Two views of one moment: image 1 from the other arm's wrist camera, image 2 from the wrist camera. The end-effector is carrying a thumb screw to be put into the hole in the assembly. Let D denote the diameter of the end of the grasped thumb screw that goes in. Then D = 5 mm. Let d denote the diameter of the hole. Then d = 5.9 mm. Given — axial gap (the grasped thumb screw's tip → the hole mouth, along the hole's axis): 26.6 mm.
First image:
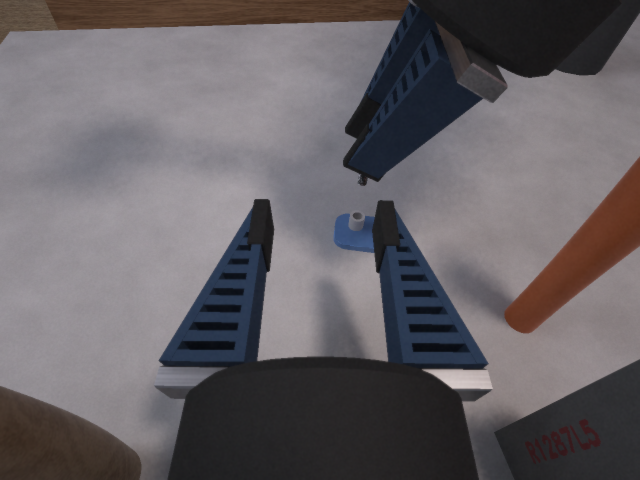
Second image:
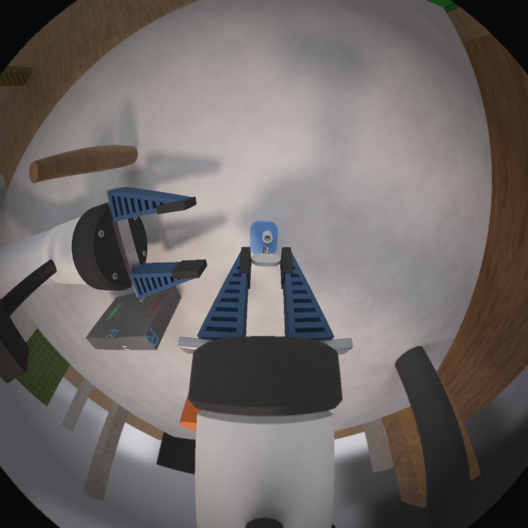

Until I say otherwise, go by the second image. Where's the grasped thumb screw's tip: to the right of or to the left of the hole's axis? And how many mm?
left, 1.7 mm

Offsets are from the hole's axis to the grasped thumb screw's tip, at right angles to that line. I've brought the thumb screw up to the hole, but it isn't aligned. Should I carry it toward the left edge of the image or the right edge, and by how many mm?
The right edge, 1.7 mm

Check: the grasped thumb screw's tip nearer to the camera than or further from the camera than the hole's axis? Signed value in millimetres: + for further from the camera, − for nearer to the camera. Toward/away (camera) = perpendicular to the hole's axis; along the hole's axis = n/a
-1.4

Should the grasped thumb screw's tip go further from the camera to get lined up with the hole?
yes
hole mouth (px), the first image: (357, 215)
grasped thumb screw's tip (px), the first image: (362, 183)
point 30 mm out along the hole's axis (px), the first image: (365, 176)
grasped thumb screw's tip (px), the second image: (265, 249)
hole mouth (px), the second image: (267, 238)
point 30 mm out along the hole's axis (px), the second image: (267, 252)
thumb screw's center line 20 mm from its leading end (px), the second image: (265, 261)
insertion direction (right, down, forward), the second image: [0.00, -0.51, 0.86]
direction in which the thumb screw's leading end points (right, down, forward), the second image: [0.00, -0.51, 0.86]
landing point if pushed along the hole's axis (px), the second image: (265, 237)
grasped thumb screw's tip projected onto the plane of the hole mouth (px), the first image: (355, 217)

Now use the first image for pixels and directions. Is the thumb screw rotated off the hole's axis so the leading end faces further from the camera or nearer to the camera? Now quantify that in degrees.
Unclear from this view: somewhere between 22 deg nearer and 18 deg further. I'd look again from closer, or from another side.

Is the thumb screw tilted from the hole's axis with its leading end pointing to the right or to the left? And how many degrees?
Can't tell exactly from this view: somewhere between 9 deg left and 25 deg right. A closer look or another angle would help.
